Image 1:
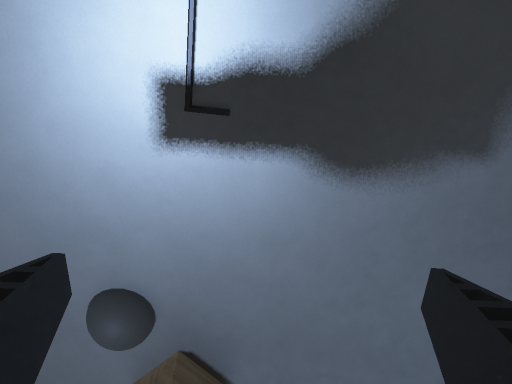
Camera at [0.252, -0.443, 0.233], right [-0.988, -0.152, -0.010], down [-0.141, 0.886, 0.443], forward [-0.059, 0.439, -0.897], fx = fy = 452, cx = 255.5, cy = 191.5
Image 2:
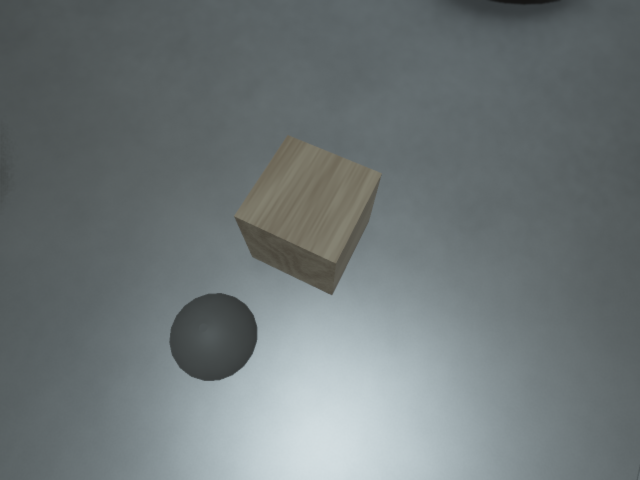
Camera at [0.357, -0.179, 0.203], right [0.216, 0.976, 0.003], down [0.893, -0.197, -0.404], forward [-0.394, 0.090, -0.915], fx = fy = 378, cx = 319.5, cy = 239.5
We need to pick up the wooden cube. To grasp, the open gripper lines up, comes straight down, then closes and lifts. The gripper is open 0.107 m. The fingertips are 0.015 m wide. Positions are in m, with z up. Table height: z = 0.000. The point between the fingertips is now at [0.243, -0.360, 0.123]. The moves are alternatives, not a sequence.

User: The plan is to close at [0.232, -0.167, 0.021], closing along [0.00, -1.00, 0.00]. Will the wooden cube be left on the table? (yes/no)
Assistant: yes

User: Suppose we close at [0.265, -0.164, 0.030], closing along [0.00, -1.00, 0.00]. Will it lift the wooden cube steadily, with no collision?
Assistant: Yes.

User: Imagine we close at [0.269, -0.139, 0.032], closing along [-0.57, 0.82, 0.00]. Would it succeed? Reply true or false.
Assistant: true
